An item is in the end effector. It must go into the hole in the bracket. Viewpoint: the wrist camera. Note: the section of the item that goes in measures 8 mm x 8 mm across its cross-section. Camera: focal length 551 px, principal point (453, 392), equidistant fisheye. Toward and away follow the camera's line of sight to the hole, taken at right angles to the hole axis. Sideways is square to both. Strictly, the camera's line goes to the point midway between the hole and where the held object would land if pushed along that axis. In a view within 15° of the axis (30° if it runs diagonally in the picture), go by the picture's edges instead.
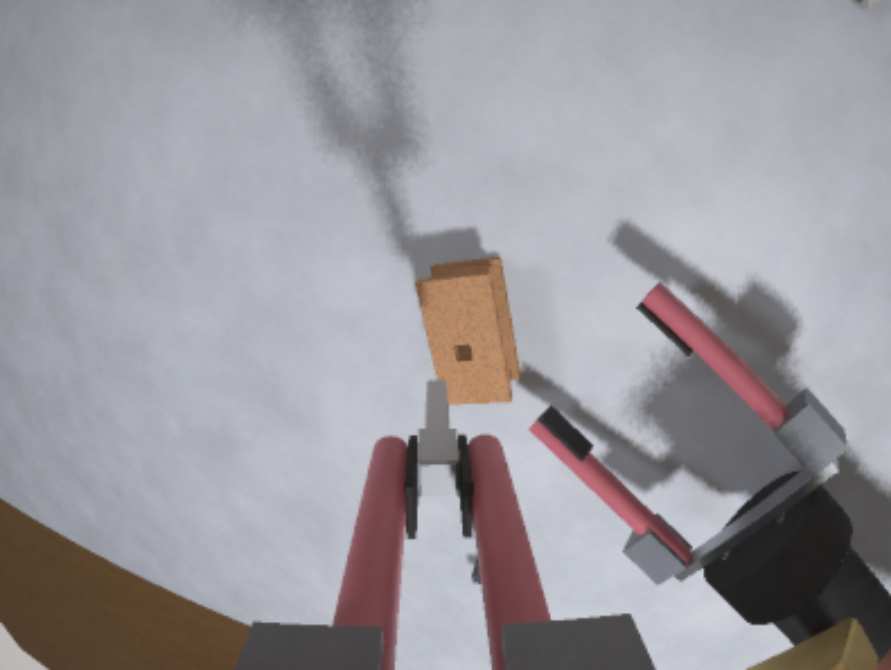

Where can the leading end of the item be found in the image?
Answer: (436, 389)

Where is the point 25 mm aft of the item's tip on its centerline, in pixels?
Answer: (437, 411)

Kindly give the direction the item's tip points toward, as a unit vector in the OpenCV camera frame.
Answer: [-0.03, -0.31, 0.95]

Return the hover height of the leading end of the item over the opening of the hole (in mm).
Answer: 45

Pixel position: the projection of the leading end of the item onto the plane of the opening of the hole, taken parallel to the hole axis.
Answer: (464, 343)

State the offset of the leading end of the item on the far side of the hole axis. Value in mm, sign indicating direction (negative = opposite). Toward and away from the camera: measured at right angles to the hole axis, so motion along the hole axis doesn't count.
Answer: -5

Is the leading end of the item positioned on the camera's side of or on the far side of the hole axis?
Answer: Camera's side

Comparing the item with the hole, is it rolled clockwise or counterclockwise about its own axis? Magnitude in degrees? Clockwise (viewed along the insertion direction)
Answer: Can't tell exactly from this view: somewhere between 35 degrees clockwise and 1 degree counterclockwise. I'd look again from closer, or from another side.

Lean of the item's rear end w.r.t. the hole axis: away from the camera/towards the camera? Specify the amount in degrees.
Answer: 19 degrees towards

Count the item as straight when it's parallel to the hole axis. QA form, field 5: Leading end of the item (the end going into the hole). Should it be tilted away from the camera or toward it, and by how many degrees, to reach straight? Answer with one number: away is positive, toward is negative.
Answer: -19°

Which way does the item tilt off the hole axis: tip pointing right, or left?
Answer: Left

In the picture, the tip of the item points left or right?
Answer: left
